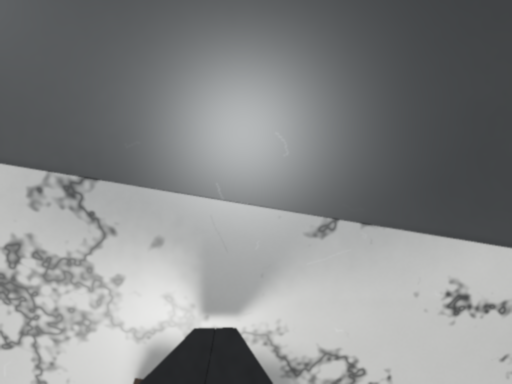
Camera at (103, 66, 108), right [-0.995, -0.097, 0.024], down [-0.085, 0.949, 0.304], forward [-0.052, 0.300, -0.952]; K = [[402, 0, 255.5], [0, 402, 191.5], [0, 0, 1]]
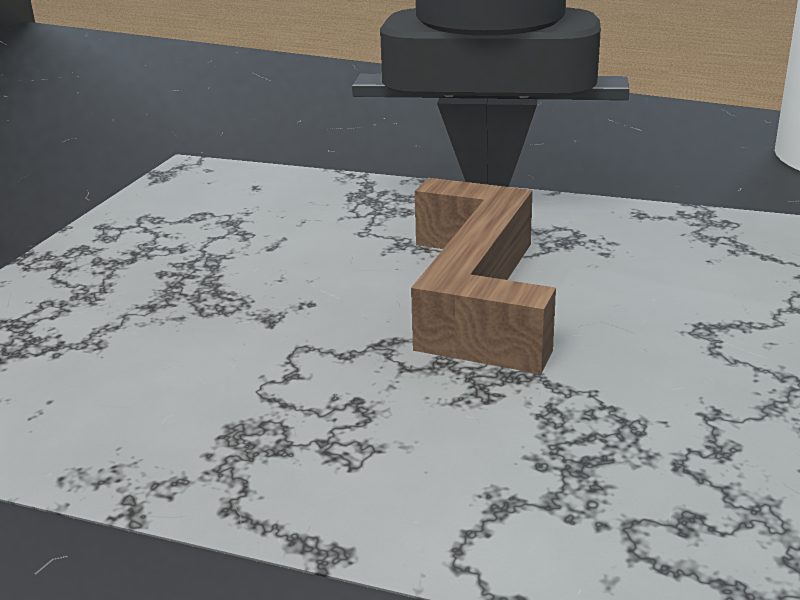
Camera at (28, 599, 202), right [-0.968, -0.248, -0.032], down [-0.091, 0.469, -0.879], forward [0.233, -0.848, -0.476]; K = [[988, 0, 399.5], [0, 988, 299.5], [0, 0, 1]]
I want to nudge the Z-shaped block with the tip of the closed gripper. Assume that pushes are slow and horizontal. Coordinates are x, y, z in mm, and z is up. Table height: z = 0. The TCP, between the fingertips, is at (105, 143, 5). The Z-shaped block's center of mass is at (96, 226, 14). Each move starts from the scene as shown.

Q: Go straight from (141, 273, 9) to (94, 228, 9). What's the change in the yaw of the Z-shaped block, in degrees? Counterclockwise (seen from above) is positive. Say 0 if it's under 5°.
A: 18

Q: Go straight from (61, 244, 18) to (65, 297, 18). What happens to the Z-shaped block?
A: It slides, and turns clockwise by about 15° (seen from above).

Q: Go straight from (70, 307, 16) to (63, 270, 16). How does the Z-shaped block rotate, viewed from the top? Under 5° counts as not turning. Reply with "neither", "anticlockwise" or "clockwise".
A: anticlockwise

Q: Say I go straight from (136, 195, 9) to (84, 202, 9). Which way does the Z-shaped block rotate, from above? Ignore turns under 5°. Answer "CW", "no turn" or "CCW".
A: CW

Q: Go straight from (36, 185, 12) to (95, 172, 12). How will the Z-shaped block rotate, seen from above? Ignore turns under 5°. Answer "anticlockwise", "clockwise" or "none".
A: anticlockwise

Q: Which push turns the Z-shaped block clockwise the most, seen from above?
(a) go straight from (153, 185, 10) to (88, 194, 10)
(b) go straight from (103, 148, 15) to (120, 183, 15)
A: (a)

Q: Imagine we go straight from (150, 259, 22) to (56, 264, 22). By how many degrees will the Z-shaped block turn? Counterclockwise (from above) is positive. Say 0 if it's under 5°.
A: 43

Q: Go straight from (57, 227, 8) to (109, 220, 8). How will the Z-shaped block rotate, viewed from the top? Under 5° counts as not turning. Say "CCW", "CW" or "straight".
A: CCW
